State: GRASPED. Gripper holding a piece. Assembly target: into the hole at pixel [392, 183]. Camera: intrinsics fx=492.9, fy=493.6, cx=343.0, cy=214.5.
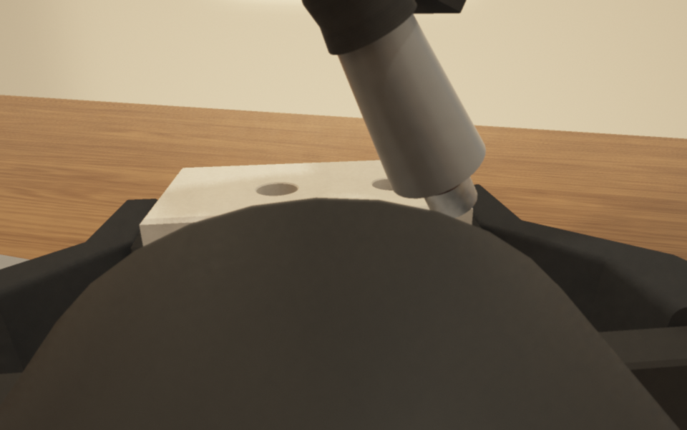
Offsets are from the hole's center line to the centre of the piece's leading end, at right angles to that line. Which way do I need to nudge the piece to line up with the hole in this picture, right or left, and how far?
Left, 10.0 mm
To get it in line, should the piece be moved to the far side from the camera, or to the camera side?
To the far side from the camera, 16.2 mm.
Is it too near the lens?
Yes
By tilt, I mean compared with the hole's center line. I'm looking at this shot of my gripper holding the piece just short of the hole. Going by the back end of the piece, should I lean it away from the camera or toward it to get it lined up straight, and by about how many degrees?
Away from the camera, 18°
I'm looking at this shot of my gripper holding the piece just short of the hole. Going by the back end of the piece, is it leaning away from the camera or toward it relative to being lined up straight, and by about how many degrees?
Toward the camera, 18°
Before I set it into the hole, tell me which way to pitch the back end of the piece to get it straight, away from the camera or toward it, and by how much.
Away from the camera by 18°
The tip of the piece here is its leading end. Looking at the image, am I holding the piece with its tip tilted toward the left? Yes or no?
No
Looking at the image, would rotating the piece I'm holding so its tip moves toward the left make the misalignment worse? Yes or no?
No
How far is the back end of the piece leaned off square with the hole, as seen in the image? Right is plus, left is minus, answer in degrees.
-24°
